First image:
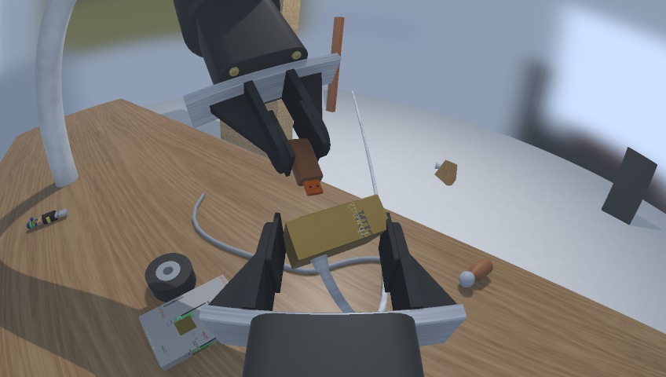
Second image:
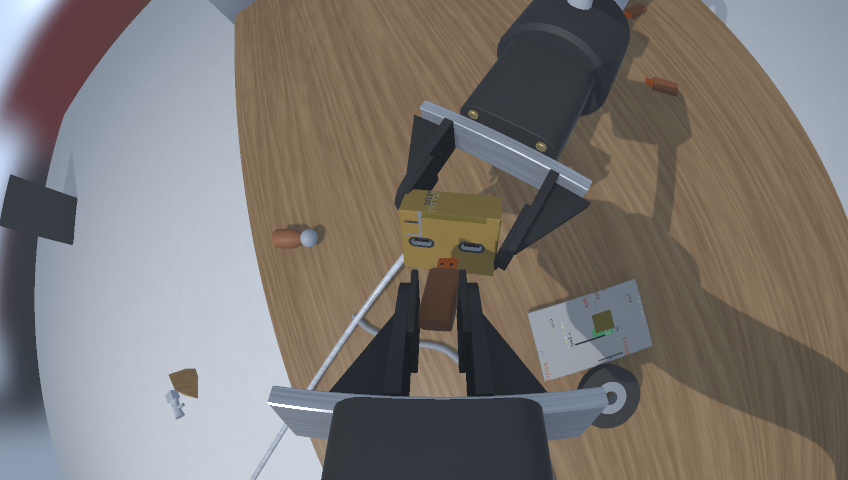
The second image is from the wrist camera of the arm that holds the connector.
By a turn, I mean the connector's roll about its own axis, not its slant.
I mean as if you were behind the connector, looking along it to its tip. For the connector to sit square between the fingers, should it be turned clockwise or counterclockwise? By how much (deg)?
Clockwise, 12°
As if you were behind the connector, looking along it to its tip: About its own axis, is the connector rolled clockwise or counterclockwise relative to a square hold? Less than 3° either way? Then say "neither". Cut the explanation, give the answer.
Counterclockwise
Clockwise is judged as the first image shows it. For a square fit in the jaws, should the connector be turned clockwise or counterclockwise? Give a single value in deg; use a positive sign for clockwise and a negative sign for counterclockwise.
-12
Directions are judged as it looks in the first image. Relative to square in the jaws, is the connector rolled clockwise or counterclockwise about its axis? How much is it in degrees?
Clockwise, 12°
